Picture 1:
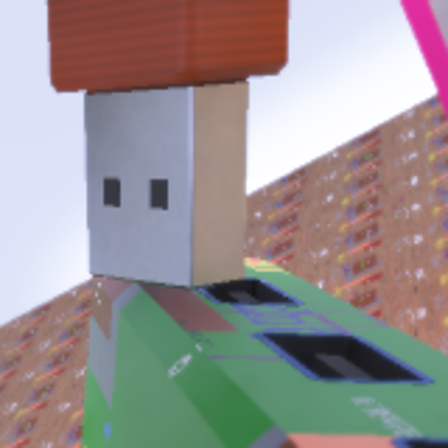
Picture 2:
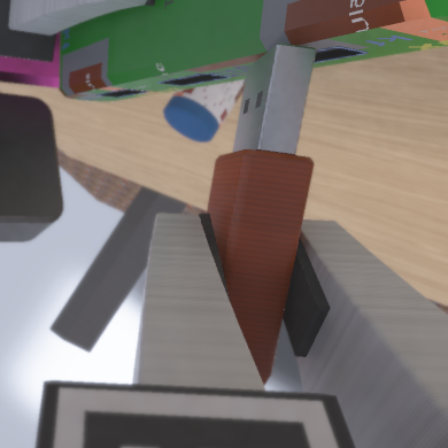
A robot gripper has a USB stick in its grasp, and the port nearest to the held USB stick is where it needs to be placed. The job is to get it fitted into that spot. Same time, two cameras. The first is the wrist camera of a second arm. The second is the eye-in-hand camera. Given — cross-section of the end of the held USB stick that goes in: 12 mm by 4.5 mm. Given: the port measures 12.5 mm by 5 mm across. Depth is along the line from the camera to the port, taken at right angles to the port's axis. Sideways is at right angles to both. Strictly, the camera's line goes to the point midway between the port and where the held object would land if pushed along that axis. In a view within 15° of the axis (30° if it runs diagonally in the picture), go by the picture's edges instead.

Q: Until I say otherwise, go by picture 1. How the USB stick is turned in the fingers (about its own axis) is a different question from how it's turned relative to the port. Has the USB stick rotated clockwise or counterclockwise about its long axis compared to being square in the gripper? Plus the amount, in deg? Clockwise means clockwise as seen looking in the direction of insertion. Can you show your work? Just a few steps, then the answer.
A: Across its tip, its midline runs from [135, 283] to [190, 274]
Square in the fingers, that would run from [135, 283] to [190, 274]
So it's rolled about 0°
Answer: 0°
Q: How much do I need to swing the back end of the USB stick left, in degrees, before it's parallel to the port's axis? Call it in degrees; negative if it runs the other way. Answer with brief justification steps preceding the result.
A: Tip at [163, 278]
10 mm back along its center line: [162, 118]
If it were straight, that would be at [177, 118]
The difference has a component of 15.4 px left
At about 15.64 px/mm, that's 15.4 / 15.64 = 1.0 mm
Its back end leans asin(1.0 / 10) = 6° that way, so its tip points right
Answer: -6
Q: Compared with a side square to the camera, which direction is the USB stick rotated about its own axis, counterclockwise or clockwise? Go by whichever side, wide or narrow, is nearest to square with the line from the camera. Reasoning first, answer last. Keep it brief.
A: Across its tip, its midline runs from [135, 283] to [190, 274]
Square to the camera, that would run from [129, 280] to [197, 276]
So it's rolled about 36° counterclockwise
Answer: Counterclockwise
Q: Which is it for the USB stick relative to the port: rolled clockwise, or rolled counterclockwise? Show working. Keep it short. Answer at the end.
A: Across its tip, its midline runs from [135, 283] to [190, 274]
Matched to the port, that would run from [130, 281] to [196, 276]
So it's rolled about 27° counterclockwise
Answer: Counterclockwise
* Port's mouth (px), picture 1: [239, 290]
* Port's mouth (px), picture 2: [308, 58]
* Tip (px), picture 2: [279, 57]
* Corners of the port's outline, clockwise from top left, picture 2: [257, 62], [337, 47], [365, 52], [284, 67]
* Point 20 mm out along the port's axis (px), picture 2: [288, 214]
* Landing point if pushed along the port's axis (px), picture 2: [279, 52]
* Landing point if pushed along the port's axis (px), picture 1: [162, 288]
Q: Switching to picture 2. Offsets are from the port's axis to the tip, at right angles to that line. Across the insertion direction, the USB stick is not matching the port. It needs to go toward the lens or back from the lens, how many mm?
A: Back from the lens, 3.9 mm.
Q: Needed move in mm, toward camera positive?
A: -3.9 mm
